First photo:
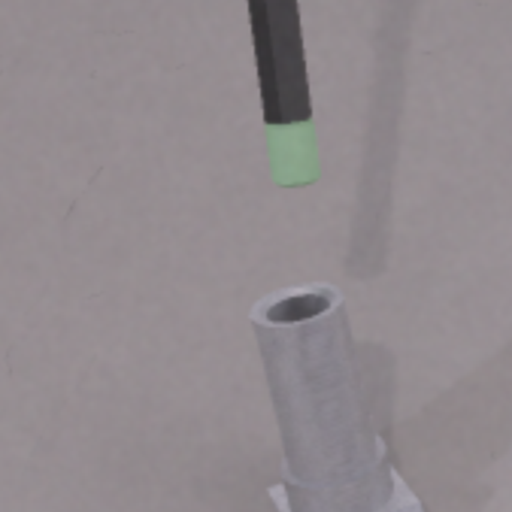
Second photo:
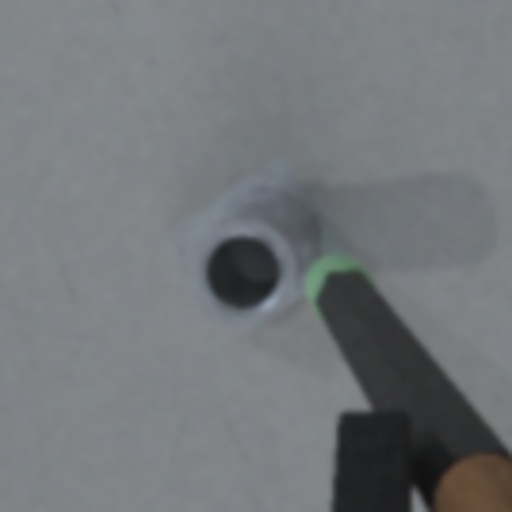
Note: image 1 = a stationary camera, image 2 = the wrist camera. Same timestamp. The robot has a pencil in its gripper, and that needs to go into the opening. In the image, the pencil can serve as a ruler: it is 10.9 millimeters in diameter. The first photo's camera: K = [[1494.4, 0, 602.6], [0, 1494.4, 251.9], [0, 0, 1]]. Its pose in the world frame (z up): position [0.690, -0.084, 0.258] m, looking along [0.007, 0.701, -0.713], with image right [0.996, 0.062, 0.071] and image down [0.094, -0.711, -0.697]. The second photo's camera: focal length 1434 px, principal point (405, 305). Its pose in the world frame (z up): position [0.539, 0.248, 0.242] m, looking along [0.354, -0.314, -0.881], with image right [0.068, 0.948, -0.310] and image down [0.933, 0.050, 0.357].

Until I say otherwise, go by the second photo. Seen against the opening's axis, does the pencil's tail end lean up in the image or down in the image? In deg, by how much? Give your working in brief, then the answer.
Leading end at (336, 284)
50 mm back along its center line: (376, 344)
If it were straight, that would be at (321, 334)
The difference has a component of 10.5 px down in the image
At about 7.07 px/mm, that's 10.5 / 7.07 = 1.5 mm
Its tail end leans asin(1.5 / 50) = 2° that way, so its leading end points up in the image
Answer: down, 2°

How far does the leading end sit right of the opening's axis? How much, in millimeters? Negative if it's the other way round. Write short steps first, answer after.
Leading end at (336, 284), opening at (242, 273)
Gap along the axis ≈ 21.2 mm
Pushed straight in, it lands at (340, 268)
Its miss has a component of 98.4 px right
Scale that way ≈ 5.32 px/mm
Offset = 98.4 / 5.32 = 18.5 mm
Answer: 18.5

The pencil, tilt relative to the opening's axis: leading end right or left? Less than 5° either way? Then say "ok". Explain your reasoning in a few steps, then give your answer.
Leading end at (336, 284)
50 mm back along its center line: (376, 344)
If it were straight, that would be at (321, 334)
The difference has a component of 54.9 px right
At about 7.19 px/mm, that's 54.9 / 7.19 = 7.6 mm
Its tail end leans asin(7.6 / 50) = 9° that way, so its leading end points left
Answer: left
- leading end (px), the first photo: (297, 182)
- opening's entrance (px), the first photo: (297, 304)
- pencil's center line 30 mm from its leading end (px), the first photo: (279, 49)
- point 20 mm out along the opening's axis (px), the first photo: (277, 222)
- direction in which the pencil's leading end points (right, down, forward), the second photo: [-0.16, -0.18, 0.97]
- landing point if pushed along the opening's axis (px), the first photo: (316, 266)
